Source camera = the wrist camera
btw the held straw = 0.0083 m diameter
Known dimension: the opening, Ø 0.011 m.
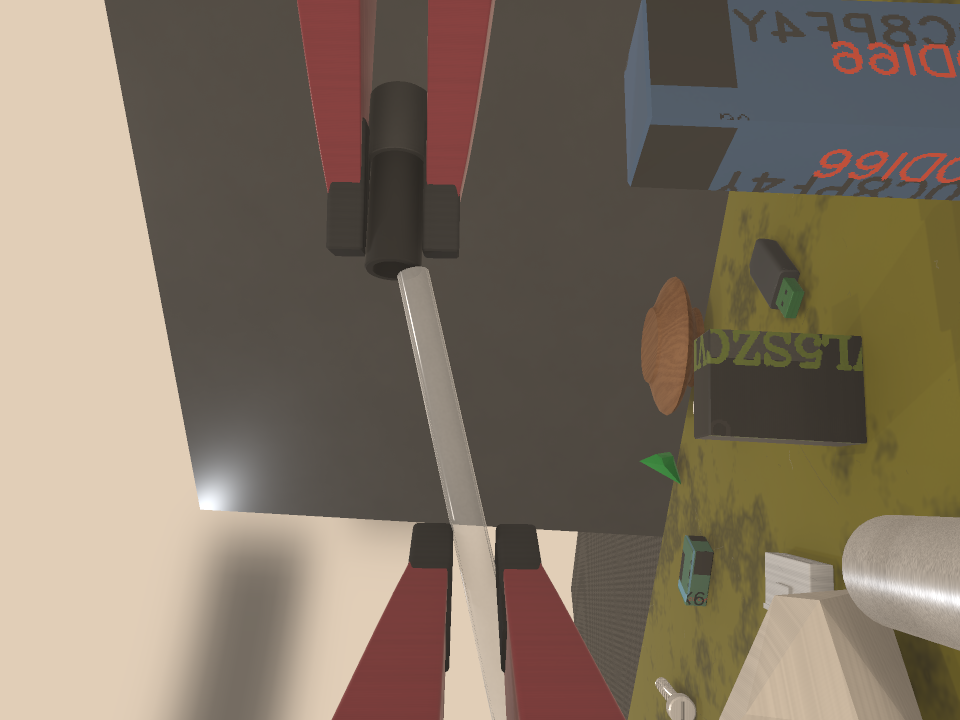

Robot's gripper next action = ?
Tilt the held straw's rear end 14° to the left, pivoting on its tip. Shift the held straw 5 mm to the left and 1 mm further from the camera. Then slide it straight in.

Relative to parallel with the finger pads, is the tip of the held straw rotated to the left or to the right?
Left

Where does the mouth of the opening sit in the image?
[393, 270]

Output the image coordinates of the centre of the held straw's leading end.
[413, 273]

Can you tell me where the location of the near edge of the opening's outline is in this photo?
[393, 261]

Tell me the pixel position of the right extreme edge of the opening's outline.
[414, 271]

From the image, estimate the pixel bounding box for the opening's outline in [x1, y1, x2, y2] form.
[371, 261, 414, 278]

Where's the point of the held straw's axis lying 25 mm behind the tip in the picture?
[432, 363]

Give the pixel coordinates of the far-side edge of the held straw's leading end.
[412, 279]

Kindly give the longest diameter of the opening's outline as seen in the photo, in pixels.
42

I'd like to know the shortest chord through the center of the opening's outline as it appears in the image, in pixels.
17

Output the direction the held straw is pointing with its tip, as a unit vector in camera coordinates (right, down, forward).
[-0.23, -0.94, 0.25]

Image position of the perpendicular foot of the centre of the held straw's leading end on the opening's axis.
[392, 274]

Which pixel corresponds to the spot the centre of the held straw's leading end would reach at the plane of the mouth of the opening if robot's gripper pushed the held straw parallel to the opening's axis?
[413, 269]
